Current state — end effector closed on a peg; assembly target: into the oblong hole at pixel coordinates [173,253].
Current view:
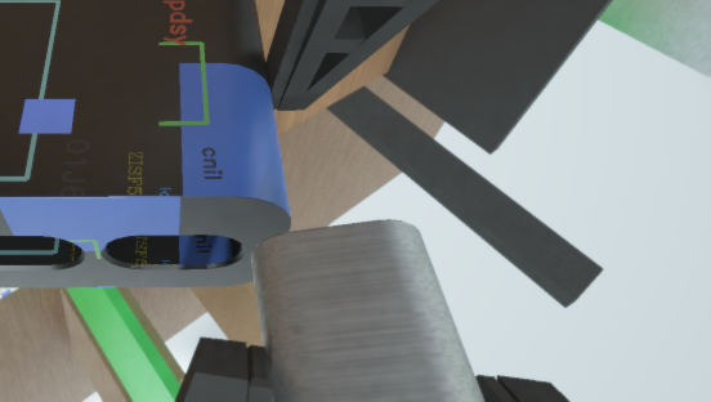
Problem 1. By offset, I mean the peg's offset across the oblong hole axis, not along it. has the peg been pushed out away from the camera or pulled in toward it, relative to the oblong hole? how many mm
pulled in toward the camera, 17 mm
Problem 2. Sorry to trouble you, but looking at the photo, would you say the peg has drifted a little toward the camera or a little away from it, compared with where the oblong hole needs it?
toward
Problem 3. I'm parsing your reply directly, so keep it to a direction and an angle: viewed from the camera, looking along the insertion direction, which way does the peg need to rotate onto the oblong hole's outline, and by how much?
clockwise 13°
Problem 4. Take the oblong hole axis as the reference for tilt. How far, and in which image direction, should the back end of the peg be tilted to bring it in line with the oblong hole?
2° to the left
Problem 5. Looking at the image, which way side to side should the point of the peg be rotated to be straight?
Right
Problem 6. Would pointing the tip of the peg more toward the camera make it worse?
No
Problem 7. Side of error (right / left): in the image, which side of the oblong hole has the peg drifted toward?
Right
